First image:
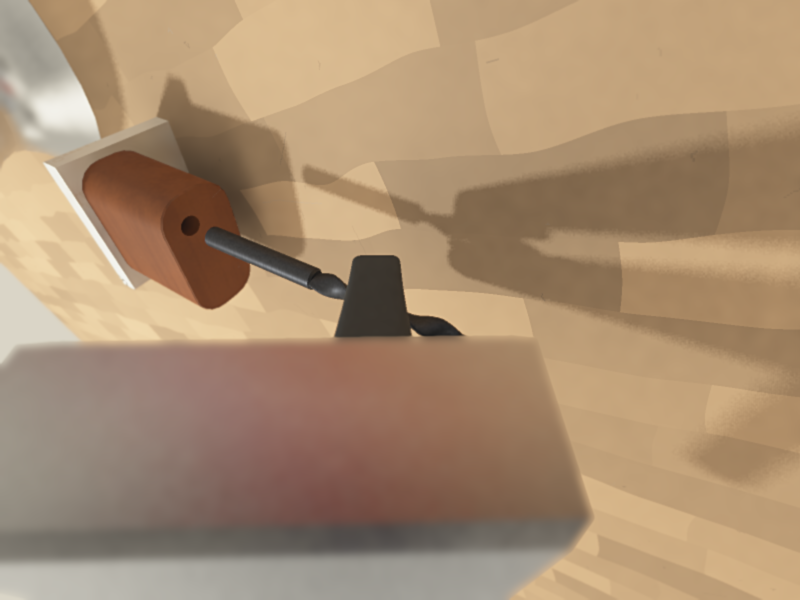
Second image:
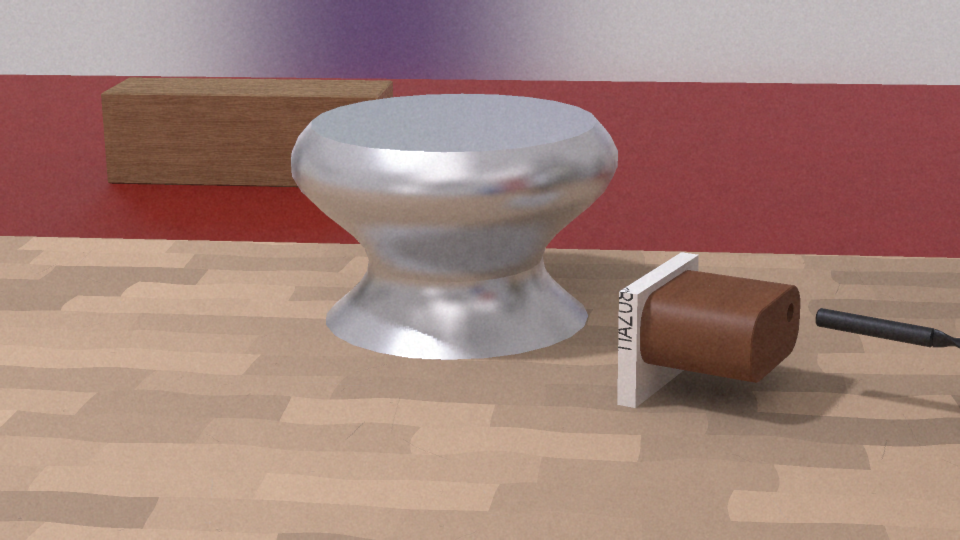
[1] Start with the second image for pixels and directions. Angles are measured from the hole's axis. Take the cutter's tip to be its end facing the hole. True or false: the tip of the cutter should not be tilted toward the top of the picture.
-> True
